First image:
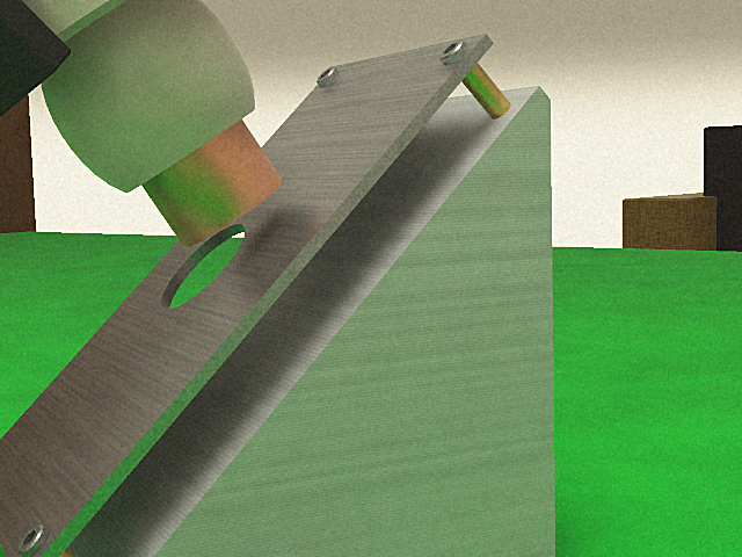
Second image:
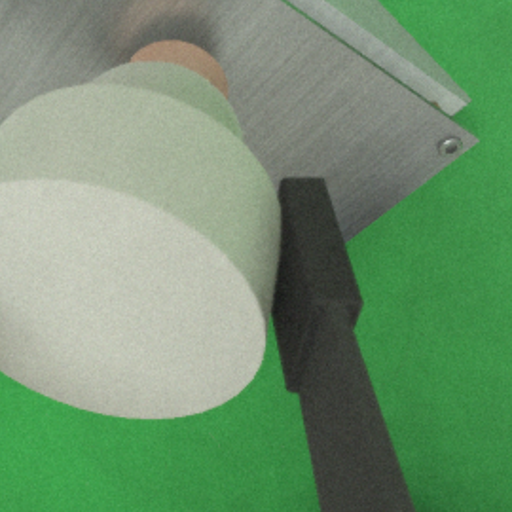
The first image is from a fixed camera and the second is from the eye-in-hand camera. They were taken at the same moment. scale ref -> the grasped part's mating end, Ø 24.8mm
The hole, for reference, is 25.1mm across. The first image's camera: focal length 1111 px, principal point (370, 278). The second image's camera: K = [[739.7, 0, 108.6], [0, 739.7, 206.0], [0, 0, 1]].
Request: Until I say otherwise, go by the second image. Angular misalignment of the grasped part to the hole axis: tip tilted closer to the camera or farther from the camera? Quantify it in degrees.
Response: farther, 3°

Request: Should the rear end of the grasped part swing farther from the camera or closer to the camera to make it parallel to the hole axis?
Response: farther

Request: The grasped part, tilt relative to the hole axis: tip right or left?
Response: right

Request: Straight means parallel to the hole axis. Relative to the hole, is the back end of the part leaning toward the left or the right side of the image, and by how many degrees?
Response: Toward the left side, 15 degrees

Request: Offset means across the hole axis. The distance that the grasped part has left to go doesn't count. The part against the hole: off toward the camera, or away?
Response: toward the camera
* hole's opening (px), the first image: (202, 265)
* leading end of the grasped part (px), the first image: (234, 215)
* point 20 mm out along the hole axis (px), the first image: (137, 203)
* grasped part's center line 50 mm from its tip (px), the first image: (94, 7)
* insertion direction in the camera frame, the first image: [0.64, 0.66, 0.39]
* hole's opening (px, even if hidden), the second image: (173, 126)
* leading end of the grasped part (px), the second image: (176, 85)
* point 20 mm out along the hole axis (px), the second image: (179, 178)
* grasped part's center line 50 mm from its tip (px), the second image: (121, 229)
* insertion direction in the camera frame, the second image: [0.00, -0.69, 0.73]
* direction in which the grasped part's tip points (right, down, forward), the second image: [0.27, -0.65, 0.71]
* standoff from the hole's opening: 6.1 mm
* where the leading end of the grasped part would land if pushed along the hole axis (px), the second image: (174, 71)
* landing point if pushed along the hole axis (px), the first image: (254, 235)
